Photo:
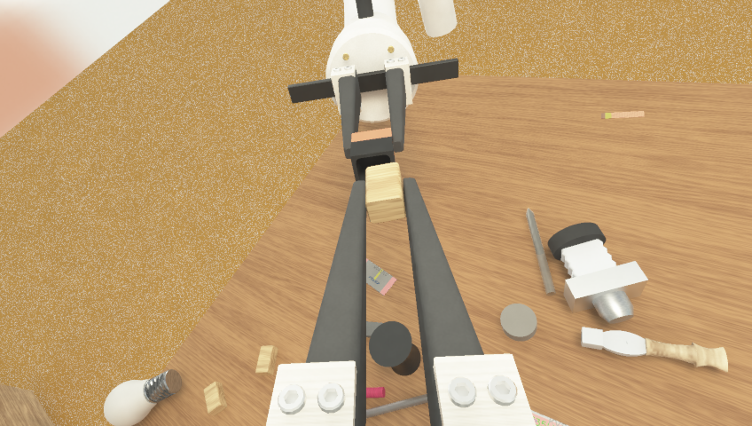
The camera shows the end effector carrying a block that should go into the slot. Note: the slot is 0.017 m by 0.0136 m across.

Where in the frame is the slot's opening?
[374, 168]
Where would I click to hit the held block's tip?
[384, 175]
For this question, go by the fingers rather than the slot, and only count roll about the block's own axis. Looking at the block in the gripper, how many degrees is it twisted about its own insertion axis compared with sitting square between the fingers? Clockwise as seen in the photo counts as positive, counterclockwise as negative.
-8°
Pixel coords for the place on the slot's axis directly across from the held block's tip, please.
[374, 181]
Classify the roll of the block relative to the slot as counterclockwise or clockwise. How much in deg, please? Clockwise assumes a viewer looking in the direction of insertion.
3° counterclockwise
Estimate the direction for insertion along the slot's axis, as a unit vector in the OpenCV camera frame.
[-0.01, -0.61, 0.79]
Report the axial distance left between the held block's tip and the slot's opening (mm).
12
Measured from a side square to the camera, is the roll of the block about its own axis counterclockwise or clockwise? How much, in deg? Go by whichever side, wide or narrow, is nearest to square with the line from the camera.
8° counterclockwise
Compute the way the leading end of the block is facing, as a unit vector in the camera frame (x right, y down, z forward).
[-0.01, -0.62, 0.78]
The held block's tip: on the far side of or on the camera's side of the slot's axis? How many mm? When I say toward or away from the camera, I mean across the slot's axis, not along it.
3 mm to the camera's side
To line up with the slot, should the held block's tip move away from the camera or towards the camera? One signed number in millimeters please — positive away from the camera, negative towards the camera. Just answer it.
3
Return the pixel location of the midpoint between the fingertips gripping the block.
[384, 185]
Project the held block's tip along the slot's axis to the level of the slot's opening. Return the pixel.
[383, 162]
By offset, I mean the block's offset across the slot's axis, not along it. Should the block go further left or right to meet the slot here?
left
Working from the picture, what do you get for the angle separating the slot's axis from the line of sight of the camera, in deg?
31
